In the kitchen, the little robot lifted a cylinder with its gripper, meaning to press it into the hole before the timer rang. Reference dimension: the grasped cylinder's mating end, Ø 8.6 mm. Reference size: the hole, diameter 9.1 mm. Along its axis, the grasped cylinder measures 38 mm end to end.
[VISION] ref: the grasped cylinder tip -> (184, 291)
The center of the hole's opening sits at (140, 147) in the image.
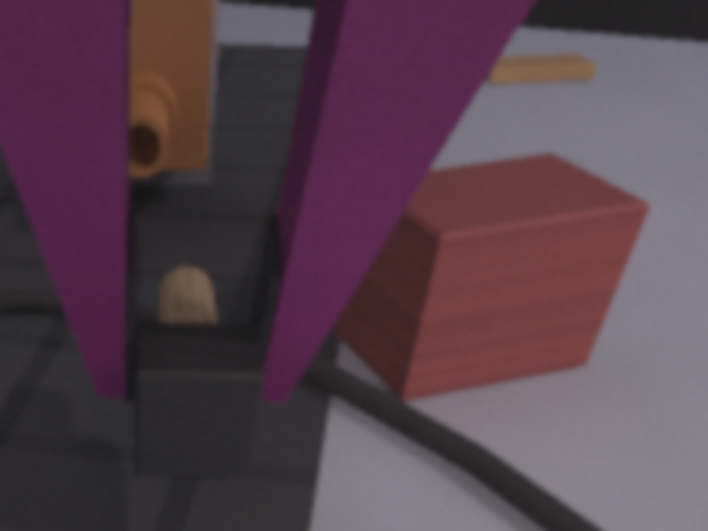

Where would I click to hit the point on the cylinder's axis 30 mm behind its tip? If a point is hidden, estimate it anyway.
(193, 394)
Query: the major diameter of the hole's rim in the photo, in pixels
46 px
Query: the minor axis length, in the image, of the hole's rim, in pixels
41 px
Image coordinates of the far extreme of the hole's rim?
(140, 170)
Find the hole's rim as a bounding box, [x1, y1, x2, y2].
[120, 124, 160, 169]
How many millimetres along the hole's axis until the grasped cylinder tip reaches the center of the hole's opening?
76.2 mm
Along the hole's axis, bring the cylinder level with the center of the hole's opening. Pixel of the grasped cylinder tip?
(180, 135)
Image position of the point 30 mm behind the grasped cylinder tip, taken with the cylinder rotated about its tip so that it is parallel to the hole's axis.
(187, 390)
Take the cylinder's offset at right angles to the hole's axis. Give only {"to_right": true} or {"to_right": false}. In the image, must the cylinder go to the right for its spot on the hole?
{"to_right": false}
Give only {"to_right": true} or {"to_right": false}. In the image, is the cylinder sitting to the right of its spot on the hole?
{"to_right": true}
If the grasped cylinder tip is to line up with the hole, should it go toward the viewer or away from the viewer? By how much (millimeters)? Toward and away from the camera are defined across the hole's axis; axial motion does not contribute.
Away, 2.3 mm
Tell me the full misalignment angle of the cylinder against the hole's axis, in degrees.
2.1°
